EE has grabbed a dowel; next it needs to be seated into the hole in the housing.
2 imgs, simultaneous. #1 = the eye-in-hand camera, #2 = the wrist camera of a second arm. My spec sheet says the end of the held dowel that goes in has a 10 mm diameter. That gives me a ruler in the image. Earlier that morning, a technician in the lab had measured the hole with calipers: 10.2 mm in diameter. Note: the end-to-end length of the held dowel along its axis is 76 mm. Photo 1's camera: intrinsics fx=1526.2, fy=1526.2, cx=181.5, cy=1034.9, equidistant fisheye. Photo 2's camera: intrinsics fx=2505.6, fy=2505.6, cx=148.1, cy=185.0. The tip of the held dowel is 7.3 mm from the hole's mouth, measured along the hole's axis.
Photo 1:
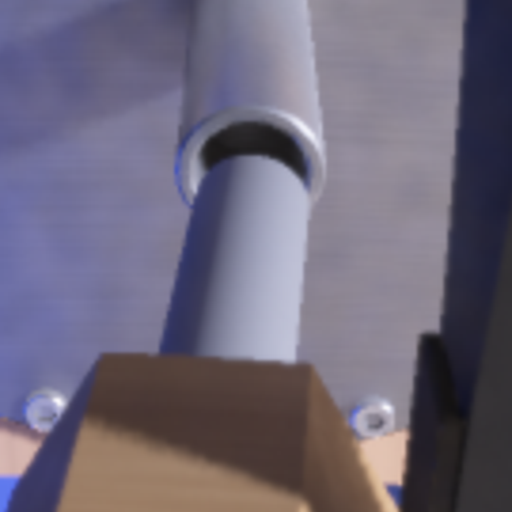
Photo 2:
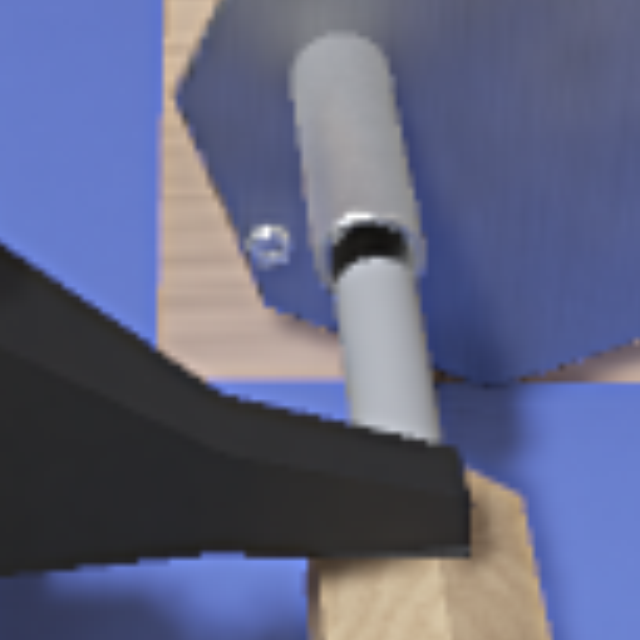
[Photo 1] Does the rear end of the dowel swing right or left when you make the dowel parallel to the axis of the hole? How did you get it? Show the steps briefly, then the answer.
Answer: Tip at (251, 205)
30 mm back along its center line: (223, 376)
If it were straight, that would be at (252, 377)
The difference has a component of 28.5 px left
At about 13.86 px/mm, that's 28.5 / 13.86 = 2.1 mm
Its rear end leans asin(2.1 / 30) = 4° that way, so its tip points right
Final answer: Right
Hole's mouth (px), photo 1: (250, 173)
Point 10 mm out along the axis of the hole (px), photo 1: (250, 218)
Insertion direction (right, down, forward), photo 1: [0.03, -0.83, 0.55]
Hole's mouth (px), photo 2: (370, 262)
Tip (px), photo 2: (375, 292)
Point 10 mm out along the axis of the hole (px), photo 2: (377, 304)
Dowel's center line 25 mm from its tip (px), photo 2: (394, 420)
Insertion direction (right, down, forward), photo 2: [-0.01, -0.48, 0.88]
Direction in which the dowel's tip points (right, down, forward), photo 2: [-0.01, -0.54, 0.84]
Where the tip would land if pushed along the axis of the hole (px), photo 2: (370, 261)
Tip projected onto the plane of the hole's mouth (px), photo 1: (251, 173)
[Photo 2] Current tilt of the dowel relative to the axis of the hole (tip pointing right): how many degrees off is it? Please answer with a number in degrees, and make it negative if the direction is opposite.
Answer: 1
